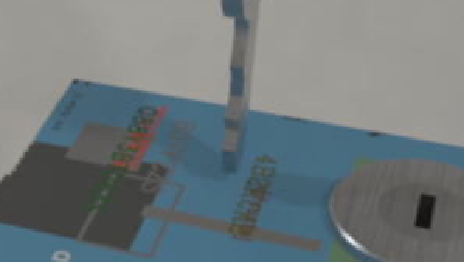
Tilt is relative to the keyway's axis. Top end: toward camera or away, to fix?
toward
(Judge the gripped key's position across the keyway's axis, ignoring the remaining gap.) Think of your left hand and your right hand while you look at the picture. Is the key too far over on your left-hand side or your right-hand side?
It's too far over on the left-hand side.
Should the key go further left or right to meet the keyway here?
right
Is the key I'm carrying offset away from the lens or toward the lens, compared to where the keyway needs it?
It's offset away from the lens.
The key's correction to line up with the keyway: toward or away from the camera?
Toward
